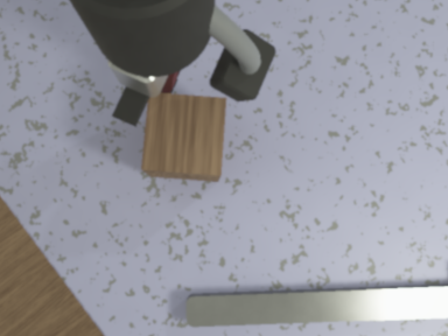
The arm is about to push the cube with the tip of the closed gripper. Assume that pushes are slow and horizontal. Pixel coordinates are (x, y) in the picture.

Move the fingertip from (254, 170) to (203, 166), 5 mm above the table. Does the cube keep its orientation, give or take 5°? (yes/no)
no
